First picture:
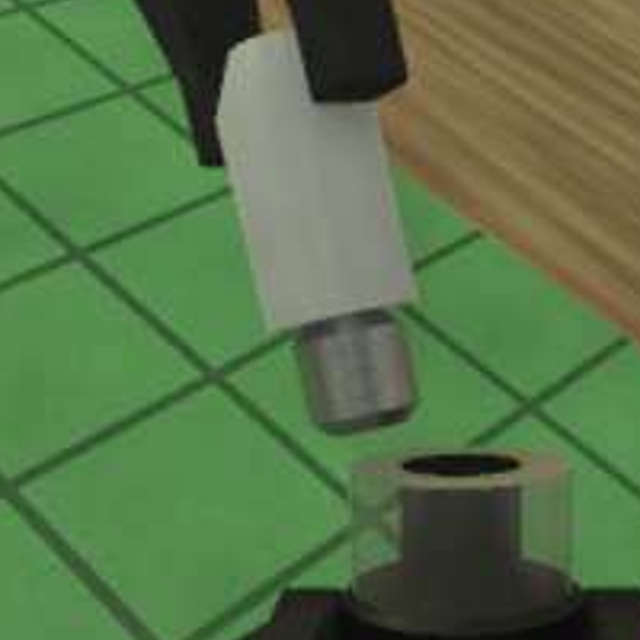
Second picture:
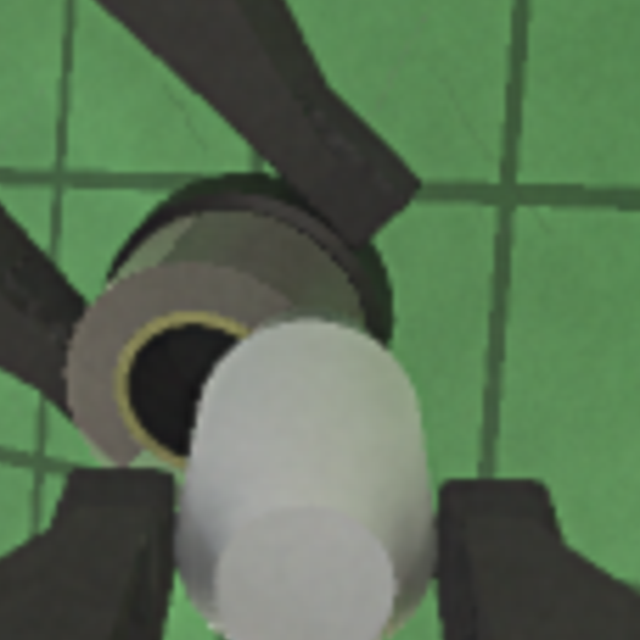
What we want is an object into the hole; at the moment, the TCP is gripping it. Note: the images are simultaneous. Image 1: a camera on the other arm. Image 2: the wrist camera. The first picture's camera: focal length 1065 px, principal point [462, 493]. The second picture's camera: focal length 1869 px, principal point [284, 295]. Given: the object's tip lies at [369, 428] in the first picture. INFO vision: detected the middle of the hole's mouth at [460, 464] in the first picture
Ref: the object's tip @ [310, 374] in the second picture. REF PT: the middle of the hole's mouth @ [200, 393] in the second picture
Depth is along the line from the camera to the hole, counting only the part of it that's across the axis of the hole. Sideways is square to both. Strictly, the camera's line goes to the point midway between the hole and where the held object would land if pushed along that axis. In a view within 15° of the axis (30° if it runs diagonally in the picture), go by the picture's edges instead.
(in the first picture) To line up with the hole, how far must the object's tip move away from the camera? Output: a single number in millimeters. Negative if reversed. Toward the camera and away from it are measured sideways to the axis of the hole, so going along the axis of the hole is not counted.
-5.7
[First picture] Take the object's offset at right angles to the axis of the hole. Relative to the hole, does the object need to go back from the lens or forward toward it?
Forward toward the lens, 5.7 mm.
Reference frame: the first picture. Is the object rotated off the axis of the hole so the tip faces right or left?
Right
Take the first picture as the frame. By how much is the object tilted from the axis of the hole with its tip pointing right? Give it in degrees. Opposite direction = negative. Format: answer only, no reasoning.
11.7
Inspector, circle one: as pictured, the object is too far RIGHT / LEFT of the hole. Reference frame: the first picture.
Left
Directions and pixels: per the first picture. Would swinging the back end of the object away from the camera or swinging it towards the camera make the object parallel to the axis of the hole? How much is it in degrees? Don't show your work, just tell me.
Towards, 4.5 deg
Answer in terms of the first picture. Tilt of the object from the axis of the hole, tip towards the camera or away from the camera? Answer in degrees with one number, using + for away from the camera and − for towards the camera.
-4.5
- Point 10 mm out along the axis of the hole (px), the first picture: [459, 381]
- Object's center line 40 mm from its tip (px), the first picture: [292, 101]
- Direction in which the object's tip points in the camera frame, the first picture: [0.22, 0.97, 0.14]
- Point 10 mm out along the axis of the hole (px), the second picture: [172, 439]
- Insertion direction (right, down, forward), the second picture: [0.21, -0.37, 0.91]
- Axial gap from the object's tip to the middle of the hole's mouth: 3.8 mm
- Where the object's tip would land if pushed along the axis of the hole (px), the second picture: [318, 358]
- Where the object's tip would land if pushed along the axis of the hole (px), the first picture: [370, 458]
